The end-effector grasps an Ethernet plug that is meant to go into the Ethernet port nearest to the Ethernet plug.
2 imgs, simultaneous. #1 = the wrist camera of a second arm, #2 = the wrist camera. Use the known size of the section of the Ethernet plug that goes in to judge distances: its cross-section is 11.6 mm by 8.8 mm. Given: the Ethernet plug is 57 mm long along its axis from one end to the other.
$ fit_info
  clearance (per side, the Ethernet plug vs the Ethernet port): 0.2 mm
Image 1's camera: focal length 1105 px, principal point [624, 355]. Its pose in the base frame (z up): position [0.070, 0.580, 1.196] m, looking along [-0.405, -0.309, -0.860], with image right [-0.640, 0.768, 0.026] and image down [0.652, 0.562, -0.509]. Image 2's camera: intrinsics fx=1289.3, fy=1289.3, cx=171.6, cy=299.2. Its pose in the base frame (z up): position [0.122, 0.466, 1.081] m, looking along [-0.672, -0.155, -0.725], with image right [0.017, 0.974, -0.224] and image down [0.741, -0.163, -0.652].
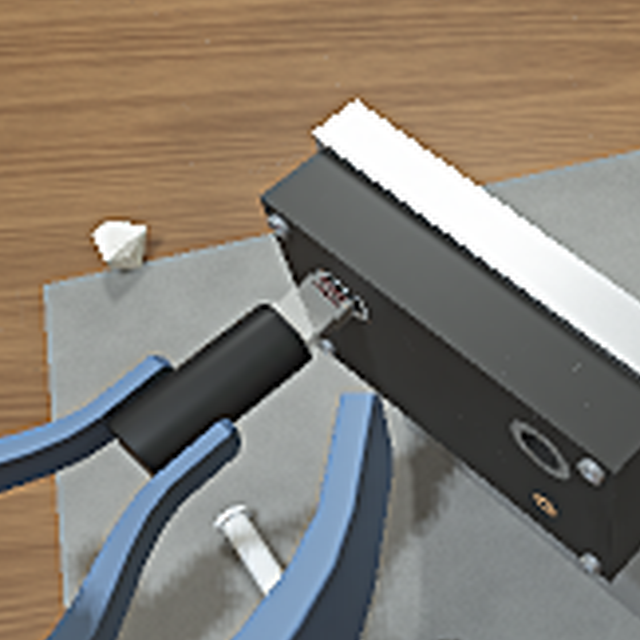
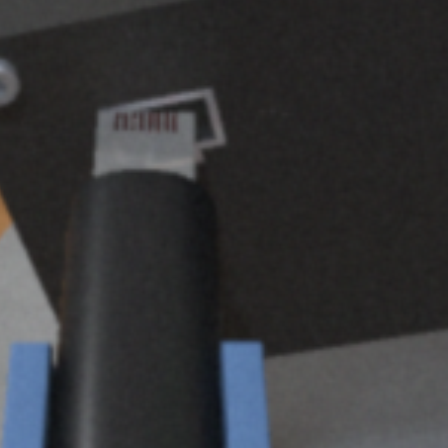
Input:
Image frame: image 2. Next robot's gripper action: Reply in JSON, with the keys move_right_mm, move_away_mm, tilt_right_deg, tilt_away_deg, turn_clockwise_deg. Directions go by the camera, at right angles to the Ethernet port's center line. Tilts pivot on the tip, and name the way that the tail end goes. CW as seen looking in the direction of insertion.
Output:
{"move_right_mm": 2.1, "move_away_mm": -0.5, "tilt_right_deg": 1, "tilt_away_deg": 2, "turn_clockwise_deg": -14}
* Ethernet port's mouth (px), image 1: [345, 296]
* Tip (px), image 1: [337, 291]
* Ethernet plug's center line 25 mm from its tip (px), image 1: [252, 359]
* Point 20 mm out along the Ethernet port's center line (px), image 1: [279, 352]
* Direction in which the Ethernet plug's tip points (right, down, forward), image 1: [0.65, -0.62, 0.43]
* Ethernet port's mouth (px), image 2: [163, 126]
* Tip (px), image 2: [146, 132]
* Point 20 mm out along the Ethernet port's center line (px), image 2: [165, 241]
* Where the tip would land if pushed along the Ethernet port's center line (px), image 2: [146, 130]
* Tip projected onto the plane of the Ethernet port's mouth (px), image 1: [338, 290]
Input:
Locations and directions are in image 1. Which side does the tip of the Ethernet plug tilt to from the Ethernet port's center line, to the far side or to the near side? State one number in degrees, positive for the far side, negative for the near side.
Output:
1
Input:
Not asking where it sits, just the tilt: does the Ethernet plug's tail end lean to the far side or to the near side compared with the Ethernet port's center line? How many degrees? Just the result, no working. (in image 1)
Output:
1 degree to the near side
